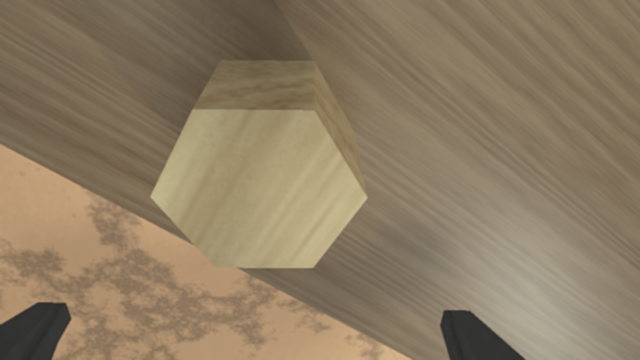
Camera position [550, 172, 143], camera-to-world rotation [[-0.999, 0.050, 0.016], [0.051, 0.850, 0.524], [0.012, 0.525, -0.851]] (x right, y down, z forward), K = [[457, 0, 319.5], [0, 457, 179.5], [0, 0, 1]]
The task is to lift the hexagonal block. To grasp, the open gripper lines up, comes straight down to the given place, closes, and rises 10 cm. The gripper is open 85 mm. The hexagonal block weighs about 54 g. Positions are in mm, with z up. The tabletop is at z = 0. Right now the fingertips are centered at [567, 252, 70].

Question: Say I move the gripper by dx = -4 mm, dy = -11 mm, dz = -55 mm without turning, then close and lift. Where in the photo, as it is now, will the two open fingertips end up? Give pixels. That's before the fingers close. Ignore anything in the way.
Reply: [150, 152] and [416, 160]

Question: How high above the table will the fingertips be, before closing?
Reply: 15 mm

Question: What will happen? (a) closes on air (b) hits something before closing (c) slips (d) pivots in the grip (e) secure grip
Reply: e
